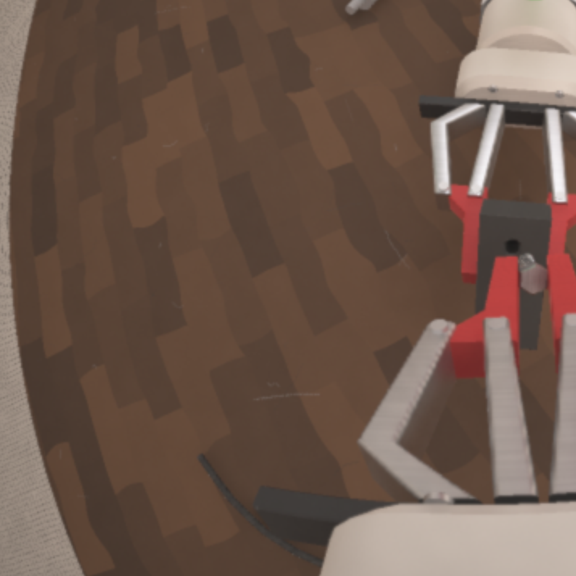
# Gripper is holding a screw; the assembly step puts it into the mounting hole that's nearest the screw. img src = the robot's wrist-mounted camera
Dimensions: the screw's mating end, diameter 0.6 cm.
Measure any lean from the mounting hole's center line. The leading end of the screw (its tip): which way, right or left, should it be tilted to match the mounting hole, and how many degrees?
Right, 6.8°
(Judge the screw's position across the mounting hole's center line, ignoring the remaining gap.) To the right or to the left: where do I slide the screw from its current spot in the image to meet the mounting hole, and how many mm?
To the left, 6 mm
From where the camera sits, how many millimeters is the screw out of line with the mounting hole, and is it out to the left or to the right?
6 mm, to the right
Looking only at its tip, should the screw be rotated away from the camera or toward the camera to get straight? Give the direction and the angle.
Toward the camera, 12.6°
